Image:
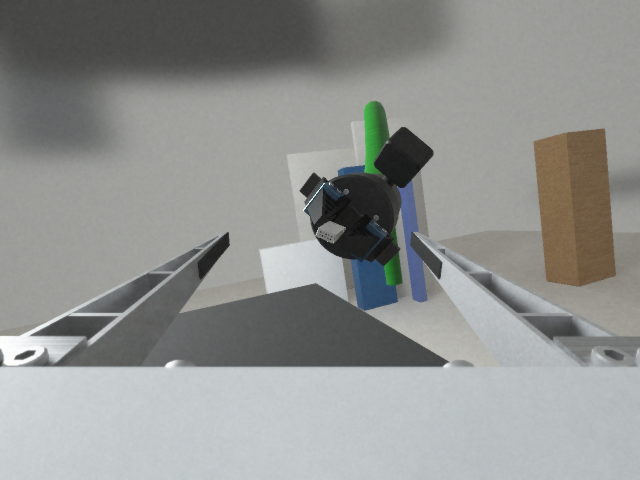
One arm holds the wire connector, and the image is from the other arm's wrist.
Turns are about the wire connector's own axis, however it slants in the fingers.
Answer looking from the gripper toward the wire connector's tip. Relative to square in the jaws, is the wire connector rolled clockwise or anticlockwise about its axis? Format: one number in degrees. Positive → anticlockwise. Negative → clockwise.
-19
